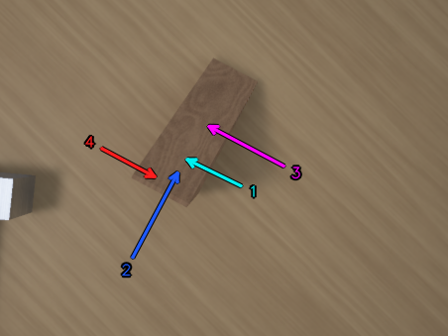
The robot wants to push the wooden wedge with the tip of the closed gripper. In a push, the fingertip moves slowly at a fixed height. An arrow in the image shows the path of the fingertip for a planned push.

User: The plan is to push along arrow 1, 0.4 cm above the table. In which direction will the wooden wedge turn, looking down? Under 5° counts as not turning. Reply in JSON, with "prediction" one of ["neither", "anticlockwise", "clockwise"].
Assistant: {"prediction": "clockwise"}
